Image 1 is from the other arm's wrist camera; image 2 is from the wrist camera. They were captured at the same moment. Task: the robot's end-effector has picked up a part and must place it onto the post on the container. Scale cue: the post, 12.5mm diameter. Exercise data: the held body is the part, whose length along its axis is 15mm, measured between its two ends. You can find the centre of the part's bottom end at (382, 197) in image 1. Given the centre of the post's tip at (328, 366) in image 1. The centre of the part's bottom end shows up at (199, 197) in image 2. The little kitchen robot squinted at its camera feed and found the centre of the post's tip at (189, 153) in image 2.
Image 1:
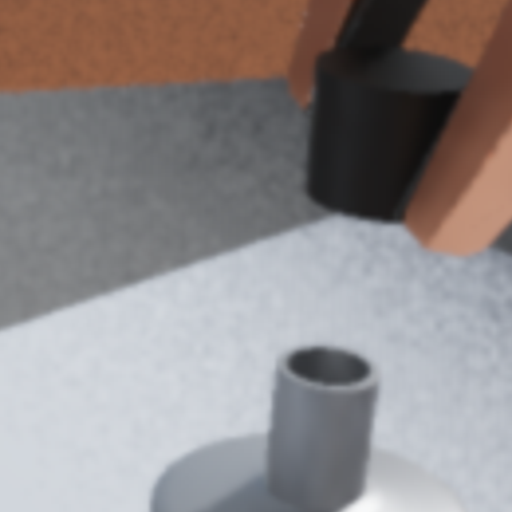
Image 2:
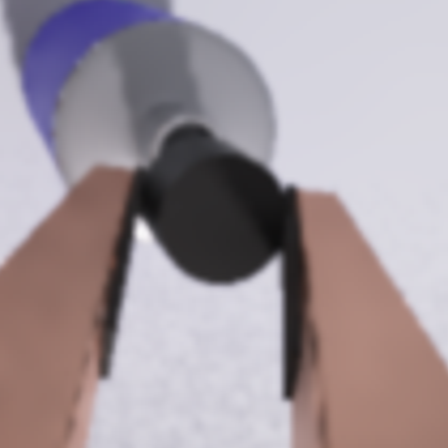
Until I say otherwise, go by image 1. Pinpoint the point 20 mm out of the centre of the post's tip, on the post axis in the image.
(346, 207)
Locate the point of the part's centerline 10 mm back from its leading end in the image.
(392, 110)
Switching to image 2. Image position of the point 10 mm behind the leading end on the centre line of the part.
(216, 213)
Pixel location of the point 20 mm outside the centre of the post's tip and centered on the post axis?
(217, 177)
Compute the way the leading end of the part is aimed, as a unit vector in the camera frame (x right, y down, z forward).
[-0.23, -0.10, 0.97]
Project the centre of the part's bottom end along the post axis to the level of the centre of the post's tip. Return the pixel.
(170, 169)
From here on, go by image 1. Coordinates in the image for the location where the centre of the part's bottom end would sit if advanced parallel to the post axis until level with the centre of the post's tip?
(360, 372)
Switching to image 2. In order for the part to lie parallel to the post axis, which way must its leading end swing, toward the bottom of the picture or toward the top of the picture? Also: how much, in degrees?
0°
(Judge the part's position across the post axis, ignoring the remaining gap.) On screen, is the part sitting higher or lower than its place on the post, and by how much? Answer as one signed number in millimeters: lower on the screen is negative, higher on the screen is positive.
-2.5 mm
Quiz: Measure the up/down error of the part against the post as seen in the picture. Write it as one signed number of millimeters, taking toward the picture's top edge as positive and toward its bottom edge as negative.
-2.5 mm
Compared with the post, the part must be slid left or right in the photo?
Right
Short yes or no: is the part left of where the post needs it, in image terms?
Yes
